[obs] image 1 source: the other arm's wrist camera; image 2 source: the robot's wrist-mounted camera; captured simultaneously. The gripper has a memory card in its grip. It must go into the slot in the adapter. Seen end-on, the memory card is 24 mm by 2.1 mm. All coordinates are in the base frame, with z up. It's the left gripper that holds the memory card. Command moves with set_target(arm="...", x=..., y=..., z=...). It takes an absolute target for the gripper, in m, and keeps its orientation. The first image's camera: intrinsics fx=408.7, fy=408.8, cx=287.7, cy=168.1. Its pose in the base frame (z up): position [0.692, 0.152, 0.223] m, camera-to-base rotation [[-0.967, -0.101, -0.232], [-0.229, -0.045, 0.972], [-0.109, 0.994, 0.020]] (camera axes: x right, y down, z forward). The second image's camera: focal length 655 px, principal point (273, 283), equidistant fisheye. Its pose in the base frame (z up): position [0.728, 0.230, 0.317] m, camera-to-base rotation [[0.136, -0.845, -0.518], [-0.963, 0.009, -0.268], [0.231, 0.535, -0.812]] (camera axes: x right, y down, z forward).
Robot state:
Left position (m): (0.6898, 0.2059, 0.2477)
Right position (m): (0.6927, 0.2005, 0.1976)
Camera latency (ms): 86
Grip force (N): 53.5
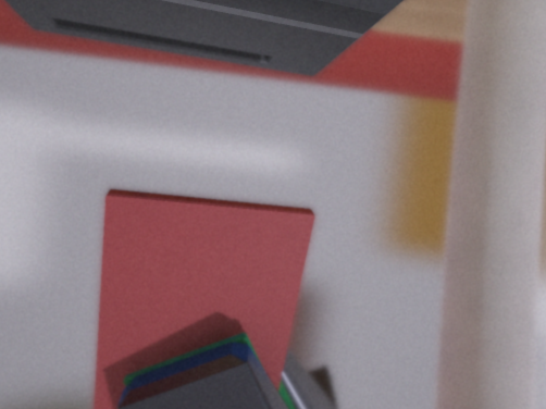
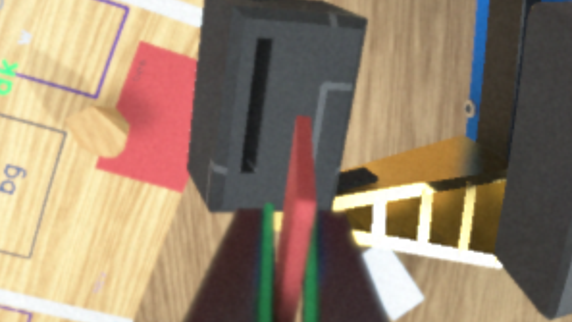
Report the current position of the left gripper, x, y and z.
(0.6898, 0.2059, 0.2477)
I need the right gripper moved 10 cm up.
set_target(arm="right", x=0.6927, y=0.2005, z=0.2976)
